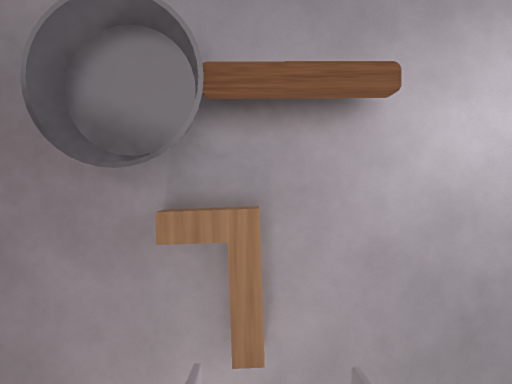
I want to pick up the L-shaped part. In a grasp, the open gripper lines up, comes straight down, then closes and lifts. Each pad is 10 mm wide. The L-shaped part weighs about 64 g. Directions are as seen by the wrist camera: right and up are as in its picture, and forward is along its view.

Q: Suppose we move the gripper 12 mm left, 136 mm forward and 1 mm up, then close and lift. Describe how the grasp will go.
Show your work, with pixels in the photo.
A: Open fingertips: [213, 275] and [281, 276]
Their height above the table: 39 mm
Way in: clear.
Between the pads: nothing. They close 11 mm short of it.
Answer: The fingers miss it, and close on air.
